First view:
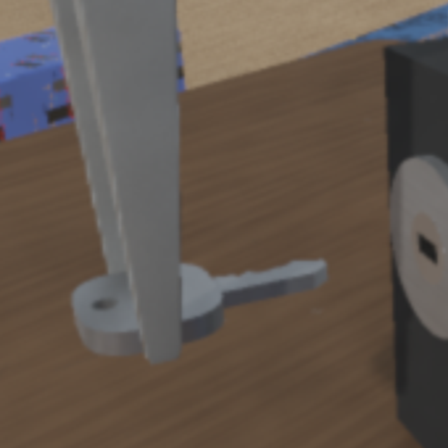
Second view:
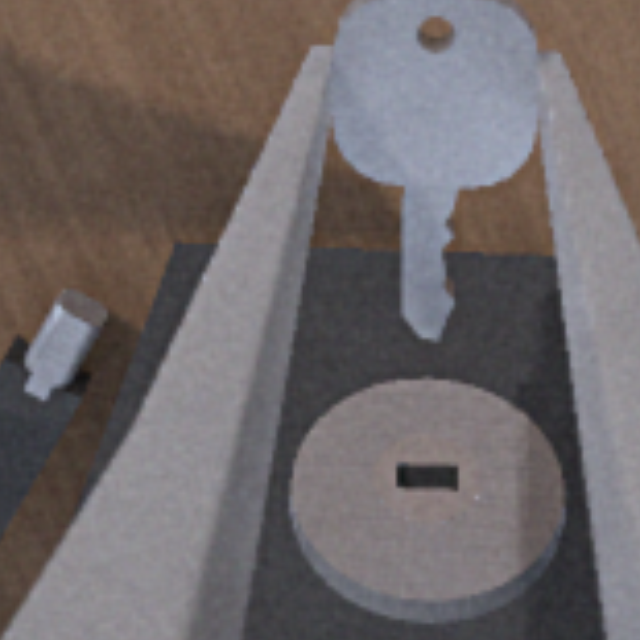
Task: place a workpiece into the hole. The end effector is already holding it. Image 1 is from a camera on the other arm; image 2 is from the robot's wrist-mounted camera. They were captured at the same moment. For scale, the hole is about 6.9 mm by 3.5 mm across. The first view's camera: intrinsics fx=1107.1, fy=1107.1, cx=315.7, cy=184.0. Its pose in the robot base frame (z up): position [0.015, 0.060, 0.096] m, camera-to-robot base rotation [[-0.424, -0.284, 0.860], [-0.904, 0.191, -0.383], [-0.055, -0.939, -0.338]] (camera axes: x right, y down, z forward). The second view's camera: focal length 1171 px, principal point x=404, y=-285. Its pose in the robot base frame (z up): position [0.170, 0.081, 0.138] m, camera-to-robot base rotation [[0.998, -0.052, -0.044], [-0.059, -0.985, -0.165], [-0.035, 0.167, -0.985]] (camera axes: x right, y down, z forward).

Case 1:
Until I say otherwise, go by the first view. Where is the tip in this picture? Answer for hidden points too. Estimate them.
x=325, y=269
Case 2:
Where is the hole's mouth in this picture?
x=427, y=248
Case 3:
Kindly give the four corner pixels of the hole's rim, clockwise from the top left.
x=418, y=231, x=436, y=246, x=437, y=265, x=418, y=250
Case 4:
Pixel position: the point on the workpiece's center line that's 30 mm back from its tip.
x=141, y=308
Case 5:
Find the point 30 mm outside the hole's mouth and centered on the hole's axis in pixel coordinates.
x=255, y=284
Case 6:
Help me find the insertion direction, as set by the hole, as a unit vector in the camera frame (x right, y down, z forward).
[0.93, -0.17, 0.32]
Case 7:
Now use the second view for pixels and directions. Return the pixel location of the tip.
x=430, y=330
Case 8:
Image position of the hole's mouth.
x=427, y=476
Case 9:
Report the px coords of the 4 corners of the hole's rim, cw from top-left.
x=397, y=463, x=458, y=465, x=458, y=490, x=395, y=488
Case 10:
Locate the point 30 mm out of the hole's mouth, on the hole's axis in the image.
x=432, y=233
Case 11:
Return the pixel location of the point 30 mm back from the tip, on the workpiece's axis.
x=435, y=74
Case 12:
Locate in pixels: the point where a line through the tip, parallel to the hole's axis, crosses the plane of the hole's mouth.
x=427, y=476
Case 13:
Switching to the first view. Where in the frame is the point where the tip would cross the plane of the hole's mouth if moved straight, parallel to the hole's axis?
x=427, y=248
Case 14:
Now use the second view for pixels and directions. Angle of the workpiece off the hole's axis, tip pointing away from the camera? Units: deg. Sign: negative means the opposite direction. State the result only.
0.0
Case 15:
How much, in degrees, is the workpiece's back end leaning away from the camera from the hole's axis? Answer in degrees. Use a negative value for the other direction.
0.0
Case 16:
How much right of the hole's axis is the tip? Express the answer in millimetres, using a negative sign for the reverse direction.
0.0
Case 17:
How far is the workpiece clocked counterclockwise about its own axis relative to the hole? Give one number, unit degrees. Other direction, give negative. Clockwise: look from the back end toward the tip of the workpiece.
0.0
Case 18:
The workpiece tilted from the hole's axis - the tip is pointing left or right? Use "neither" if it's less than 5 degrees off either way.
neither
